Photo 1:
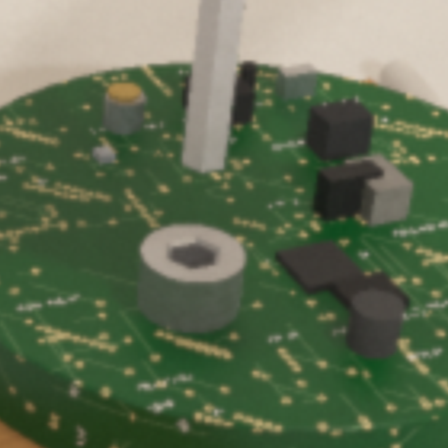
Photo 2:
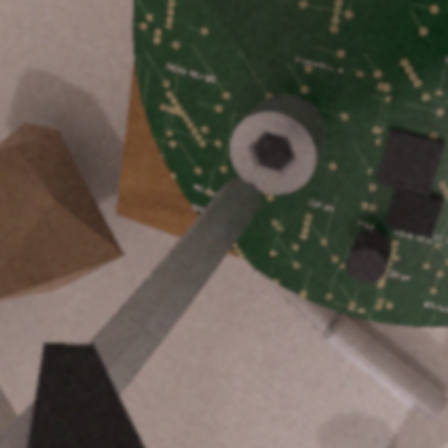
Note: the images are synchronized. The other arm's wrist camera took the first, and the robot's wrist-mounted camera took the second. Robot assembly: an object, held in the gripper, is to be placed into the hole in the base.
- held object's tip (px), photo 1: (203, 161)
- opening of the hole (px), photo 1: (193, 252)
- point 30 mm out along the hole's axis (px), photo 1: (212, 81)
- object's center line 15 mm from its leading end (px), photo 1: (213, 75)
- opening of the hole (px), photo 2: (272, 154)
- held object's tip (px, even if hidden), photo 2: (242, 195)
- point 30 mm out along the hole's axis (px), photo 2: (210, 237)
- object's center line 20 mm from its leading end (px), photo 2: (189, 264)
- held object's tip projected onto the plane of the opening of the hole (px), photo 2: (272, 154)
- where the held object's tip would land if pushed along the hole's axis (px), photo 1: (193, 252)
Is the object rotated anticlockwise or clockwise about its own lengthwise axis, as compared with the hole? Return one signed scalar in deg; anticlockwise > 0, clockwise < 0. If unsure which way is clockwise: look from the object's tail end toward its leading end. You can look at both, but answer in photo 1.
-1.9
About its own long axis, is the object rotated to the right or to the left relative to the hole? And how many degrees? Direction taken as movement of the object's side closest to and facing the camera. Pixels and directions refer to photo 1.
1.9° left
